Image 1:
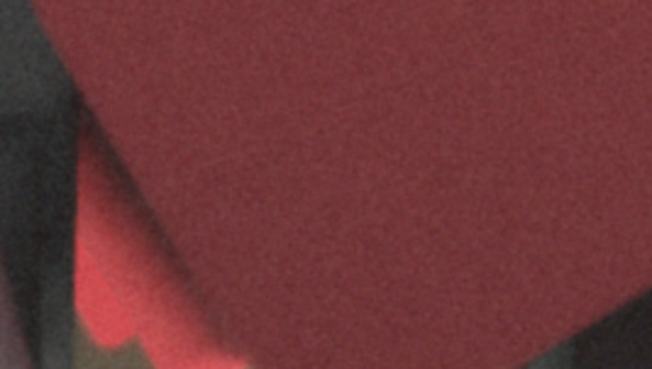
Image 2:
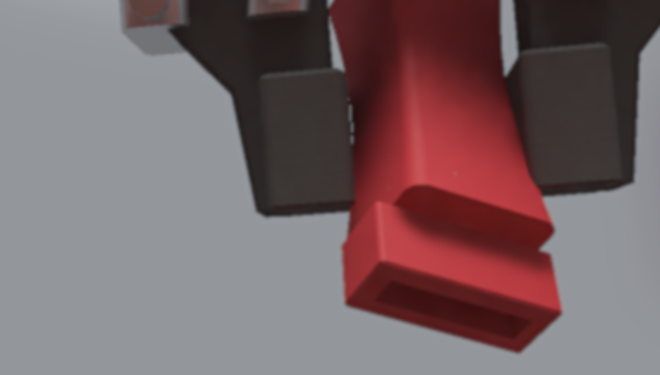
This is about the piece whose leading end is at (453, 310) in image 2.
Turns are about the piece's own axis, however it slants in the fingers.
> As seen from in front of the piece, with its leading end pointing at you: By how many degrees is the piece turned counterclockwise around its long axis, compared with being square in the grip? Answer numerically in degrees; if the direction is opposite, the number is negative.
-31

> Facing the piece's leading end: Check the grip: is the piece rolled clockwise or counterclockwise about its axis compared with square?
Clockwise

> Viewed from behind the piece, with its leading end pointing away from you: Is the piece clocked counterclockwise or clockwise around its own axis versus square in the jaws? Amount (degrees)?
Counterclockwise, 31 degrees
